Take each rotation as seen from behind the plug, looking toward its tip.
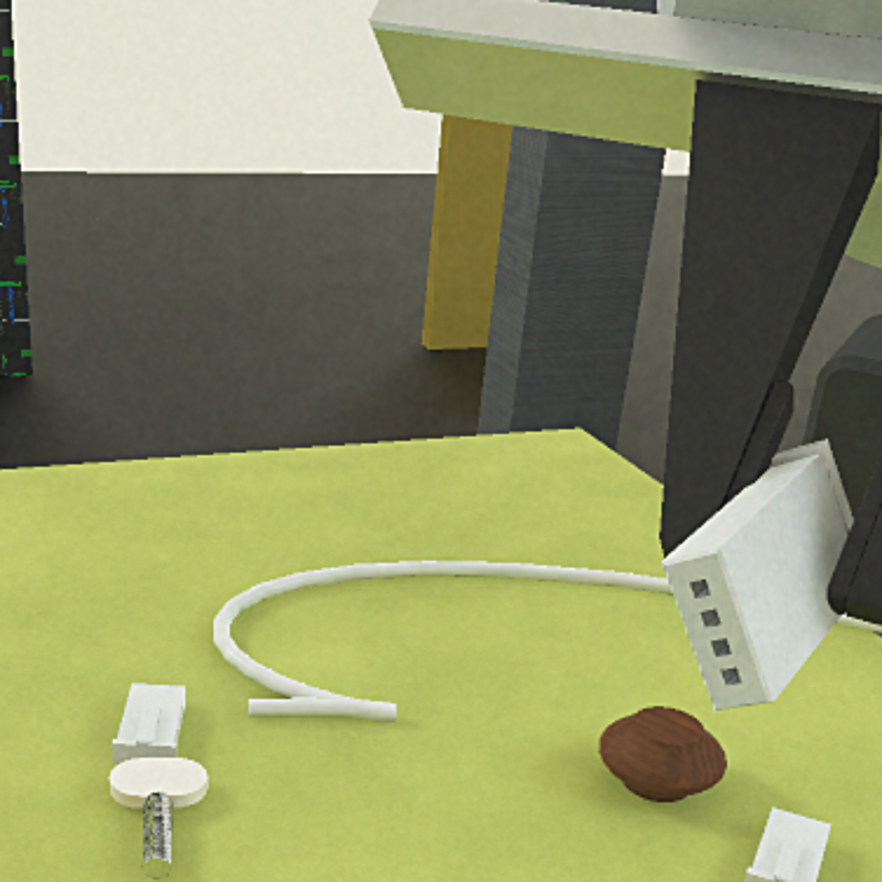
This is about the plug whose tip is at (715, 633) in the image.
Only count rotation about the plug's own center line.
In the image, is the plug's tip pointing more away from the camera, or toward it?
Toward
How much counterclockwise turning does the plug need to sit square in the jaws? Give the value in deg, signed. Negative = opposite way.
31
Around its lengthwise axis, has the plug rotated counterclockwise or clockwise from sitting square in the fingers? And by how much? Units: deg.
Clockwise, 31°
